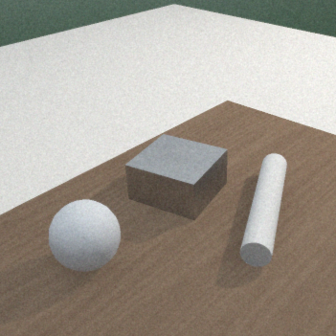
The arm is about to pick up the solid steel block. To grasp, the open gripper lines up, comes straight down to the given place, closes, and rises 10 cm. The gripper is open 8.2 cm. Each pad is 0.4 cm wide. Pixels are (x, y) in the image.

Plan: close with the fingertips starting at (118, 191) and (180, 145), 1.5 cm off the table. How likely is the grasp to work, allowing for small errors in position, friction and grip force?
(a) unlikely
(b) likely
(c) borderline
c
